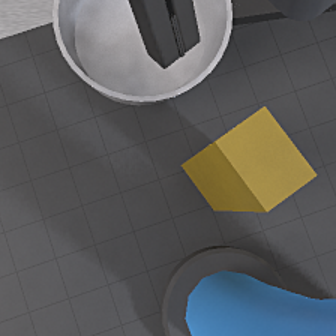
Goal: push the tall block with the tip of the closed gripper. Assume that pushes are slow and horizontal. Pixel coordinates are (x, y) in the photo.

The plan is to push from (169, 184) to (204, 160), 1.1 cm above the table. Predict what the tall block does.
It slides, and turns clockwise by about 50° (seen from above).
